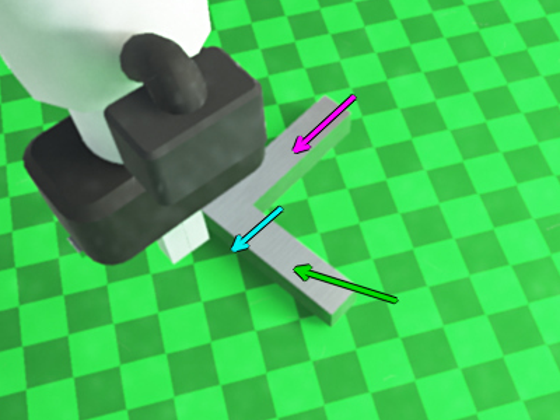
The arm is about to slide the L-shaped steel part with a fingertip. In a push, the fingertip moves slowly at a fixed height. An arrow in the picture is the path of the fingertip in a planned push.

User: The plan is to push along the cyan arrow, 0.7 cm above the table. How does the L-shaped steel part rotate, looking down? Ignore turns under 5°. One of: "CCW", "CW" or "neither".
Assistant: neither
